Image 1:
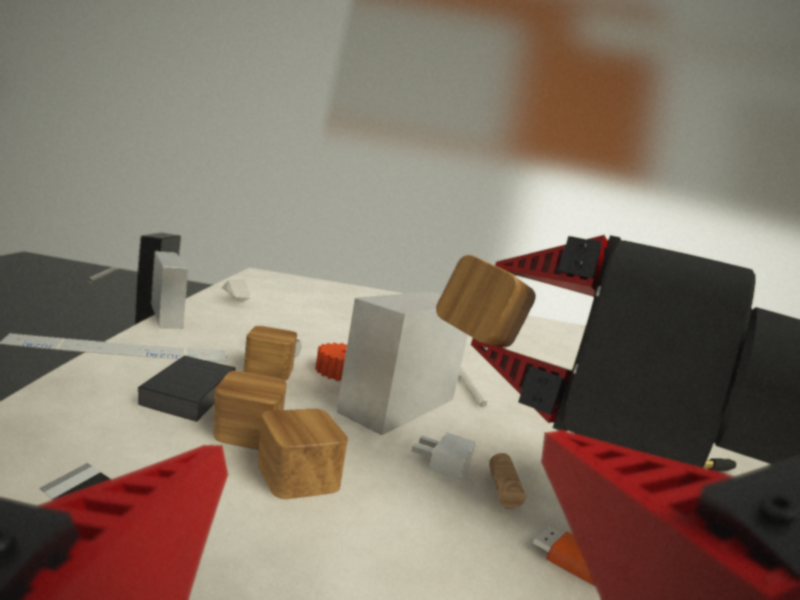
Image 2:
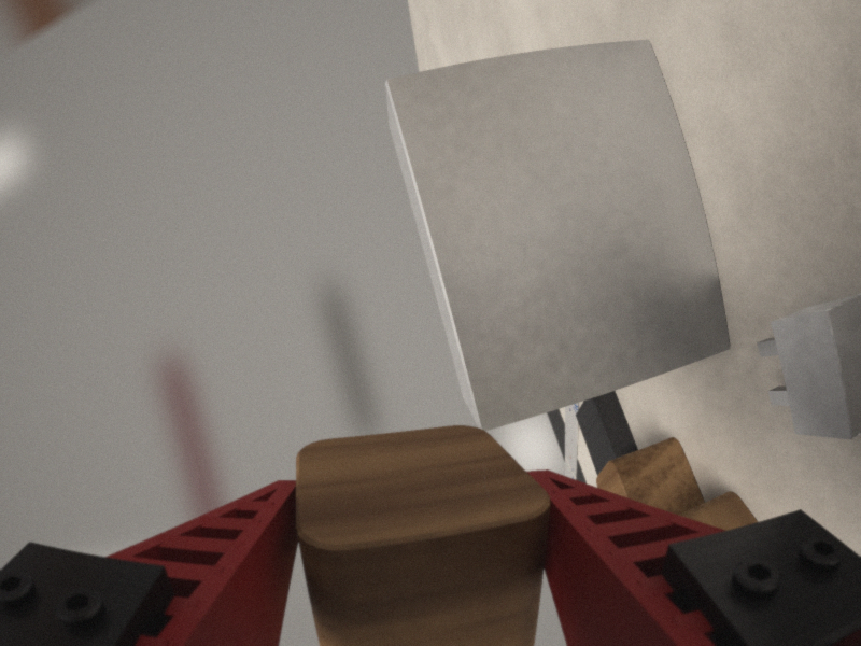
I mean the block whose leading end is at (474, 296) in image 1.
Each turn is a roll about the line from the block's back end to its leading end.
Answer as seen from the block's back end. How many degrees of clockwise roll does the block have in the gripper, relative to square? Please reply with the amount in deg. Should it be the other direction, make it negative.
-11
